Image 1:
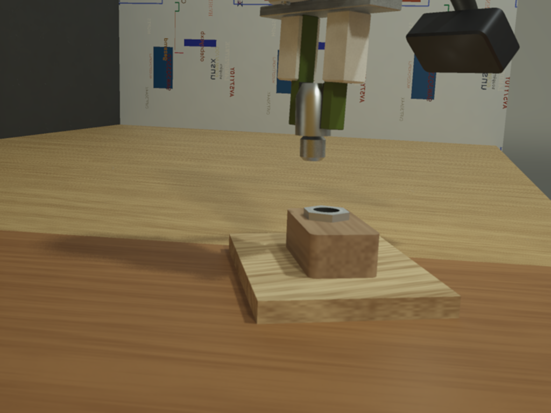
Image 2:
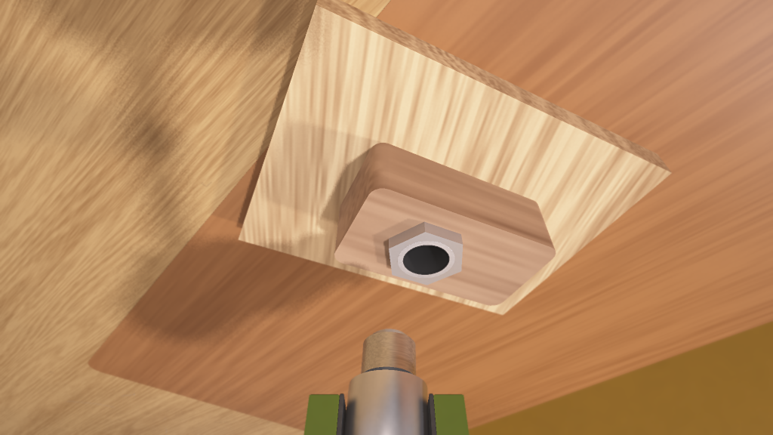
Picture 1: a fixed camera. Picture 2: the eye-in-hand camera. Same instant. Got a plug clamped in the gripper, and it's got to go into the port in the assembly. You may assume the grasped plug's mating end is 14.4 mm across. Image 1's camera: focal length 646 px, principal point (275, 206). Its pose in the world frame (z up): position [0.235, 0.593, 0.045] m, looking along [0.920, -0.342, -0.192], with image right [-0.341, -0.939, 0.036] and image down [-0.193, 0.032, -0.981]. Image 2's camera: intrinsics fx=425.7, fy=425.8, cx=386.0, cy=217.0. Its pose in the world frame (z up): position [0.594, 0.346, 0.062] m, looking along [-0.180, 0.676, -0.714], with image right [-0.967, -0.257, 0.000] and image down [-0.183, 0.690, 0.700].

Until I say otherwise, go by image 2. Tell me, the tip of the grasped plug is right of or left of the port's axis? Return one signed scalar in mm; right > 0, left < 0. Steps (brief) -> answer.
Tip at (389, 338), port at (426, 260)
Gap along the axis ≈ 26.3 mm
Pushed straight in, it lands at (389, 264)
Its miss has a component of 37.2 px left
Scale that way ≈ 3.12 px/mm
Offset = 37.2 / 3.12 = 11.9 mm
Answer: -11.9

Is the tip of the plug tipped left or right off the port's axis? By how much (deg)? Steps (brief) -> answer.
Tip at (389, 338)
20 mm back along its center line: (387, 412)
If it were straight, that would be at (390, 412)
The difference has a component of 2.7 px left
At about 4.07 px/mm, that's 2.7 / 4.07 = 0.7 mm
Its tail end leans asin(0.7 / 20) = 2° that way, so its tip points right
Answer: right, 2°

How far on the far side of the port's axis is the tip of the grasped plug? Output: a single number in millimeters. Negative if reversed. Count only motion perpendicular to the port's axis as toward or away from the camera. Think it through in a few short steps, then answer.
Image 2: tip at (389, 338), port at (426, 260)
Image 1: tip at (312, 160), port at (326, 209)
Let g be the gap along the axis, d the offset away from image 2's camera, and s the offset to the right in image 2
s ≈ -11.9 mm
In image 2 it looks 20.8 mm out along the axis: 0.77 g + 0.64 d + 0.04 s = 20.8
In image 1 it looks 27.3 mm out along the axis: 0.98 g - 0.13 d - 0.14 s = 27.3
Solving: g = 26.4 mm, d = 1.5 mm
Answer: 1.5
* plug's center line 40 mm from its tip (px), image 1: (314, 87)
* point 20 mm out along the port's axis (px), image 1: (328, 174)
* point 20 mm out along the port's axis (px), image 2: (430, 314)
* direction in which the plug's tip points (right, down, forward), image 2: [0.03, -0.70, 0.71]
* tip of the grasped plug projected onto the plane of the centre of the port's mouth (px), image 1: (310, 206)
